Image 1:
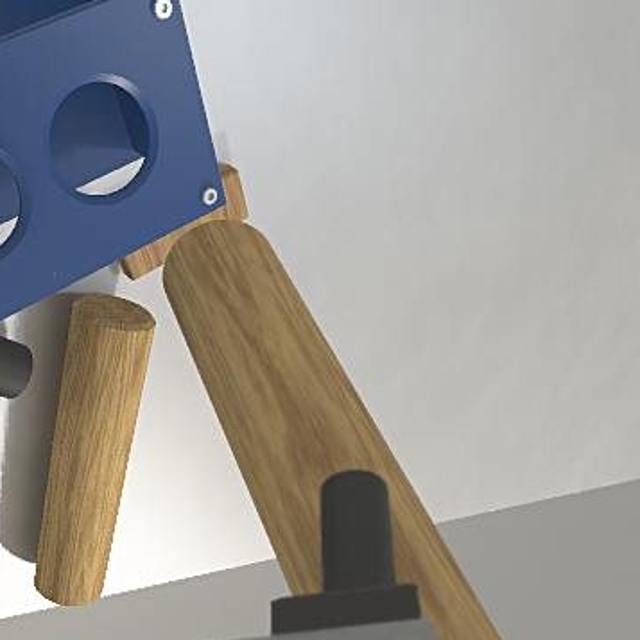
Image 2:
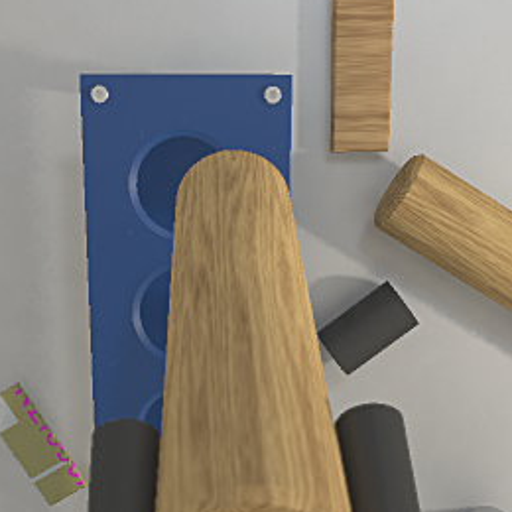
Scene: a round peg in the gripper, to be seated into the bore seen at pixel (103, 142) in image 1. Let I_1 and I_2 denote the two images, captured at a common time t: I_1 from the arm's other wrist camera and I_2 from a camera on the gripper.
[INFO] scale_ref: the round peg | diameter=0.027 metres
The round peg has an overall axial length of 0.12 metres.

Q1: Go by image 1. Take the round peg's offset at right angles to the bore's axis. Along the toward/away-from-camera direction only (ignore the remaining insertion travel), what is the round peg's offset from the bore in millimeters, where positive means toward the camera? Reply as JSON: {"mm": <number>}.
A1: {"mm": -11}
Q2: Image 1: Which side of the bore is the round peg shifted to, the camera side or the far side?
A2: The far side, 11 mm.
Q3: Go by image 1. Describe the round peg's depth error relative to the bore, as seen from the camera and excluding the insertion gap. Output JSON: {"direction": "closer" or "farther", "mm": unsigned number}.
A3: {"direction": "farther", "mm": 11}
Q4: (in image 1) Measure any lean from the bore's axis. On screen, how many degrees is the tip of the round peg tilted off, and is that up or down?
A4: 16°, up
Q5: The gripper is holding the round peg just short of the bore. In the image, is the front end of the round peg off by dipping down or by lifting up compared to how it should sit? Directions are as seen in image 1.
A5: up
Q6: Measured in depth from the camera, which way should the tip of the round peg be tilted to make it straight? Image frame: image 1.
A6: Toward the camera
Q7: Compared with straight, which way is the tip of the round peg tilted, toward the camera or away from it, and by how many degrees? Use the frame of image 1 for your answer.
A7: Away from the camera, 10°
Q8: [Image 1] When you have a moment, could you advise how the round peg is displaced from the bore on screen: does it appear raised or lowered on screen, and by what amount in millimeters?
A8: Lowered, 9 mm
